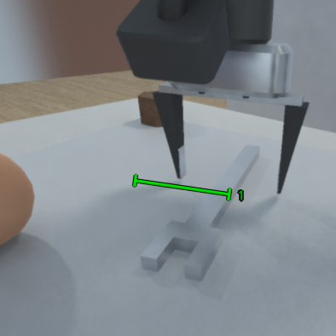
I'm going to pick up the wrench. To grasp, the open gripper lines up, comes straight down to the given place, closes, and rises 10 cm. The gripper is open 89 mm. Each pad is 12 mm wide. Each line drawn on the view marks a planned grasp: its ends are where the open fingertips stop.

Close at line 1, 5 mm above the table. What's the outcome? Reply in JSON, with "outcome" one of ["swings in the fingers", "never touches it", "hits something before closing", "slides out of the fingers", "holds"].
{"outcome": "hits something before closing"}
